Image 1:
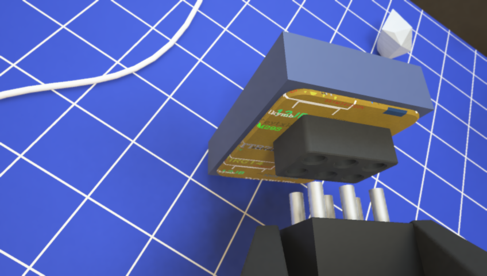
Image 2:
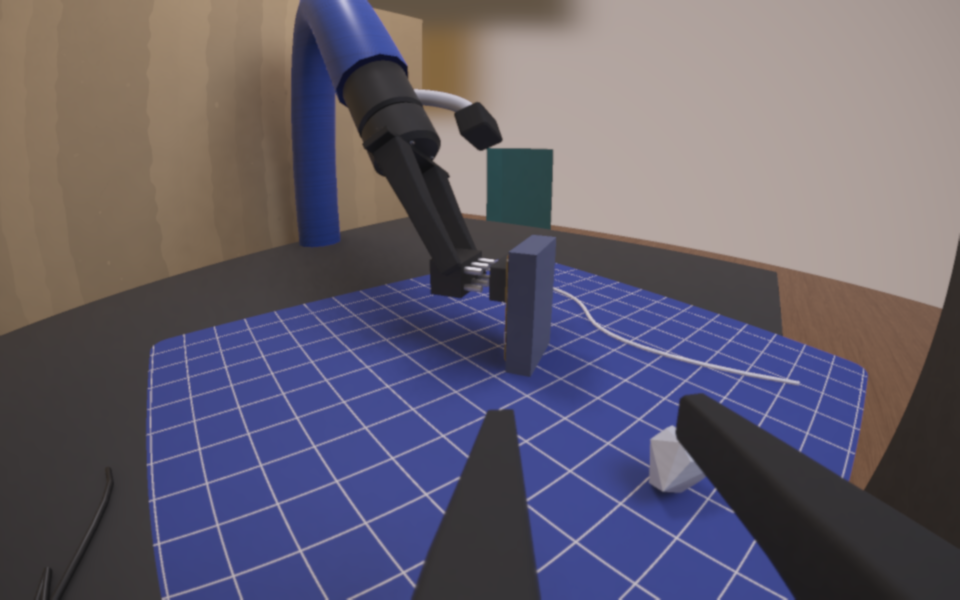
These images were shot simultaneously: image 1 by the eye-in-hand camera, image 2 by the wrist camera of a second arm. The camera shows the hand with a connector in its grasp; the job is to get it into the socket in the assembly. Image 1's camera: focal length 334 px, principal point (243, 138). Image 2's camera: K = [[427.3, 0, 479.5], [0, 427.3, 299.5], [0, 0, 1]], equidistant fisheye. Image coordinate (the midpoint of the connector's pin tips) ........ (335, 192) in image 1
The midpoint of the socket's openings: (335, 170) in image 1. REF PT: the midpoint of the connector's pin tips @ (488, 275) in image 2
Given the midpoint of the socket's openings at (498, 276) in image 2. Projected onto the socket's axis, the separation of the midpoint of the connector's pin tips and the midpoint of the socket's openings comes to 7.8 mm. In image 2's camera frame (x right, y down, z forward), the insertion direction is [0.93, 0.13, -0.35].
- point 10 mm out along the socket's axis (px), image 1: (339, 198)
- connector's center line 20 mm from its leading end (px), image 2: (462, 272)
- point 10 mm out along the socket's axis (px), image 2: (484, 274)
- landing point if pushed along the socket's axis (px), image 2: (498, 277)
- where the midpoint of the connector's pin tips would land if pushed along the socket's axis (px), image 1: (332, 170)
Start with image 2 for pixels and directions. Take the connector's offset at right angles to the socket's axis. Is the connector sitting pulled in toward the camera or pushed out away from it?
Pushed out away from the camera, 0.9 mm.
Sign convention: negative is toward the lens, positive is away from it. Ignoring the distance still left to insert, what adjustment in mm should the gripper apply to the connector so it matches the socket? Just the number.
-0.9
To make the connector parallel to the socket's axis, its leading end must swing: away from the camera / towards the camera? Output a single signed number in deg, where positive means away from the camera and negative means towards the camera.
0
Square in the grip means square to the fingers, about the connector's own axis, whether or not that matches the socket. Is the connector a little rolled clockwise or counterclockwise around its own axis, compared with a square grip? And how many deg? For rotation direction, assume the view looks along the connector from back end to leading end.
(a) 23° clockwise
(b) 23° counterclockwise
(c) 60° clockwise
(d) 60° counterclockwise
a
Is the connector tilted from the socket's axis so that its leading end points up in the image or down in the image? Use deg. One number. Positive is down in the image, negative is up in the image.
0
